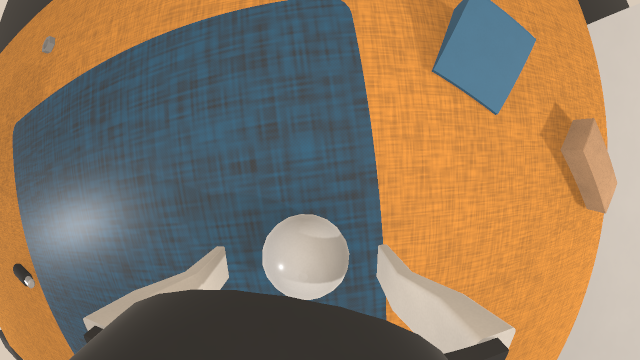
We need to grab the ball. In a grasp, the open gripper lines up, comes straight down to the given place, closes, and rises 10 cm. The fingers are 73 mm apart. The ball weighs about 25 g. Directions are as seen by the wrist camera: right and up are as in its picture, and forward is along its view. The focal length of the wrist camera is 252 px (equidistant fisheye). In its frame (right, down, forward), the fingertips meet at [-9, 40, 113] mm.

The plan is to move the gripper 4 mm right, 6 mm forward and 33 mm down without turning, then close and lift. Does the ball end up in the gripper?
No.

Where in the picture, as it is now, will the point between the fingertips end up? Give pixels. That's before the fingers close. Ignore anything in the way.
[310, 317]

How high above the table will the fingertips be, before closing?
26 mm
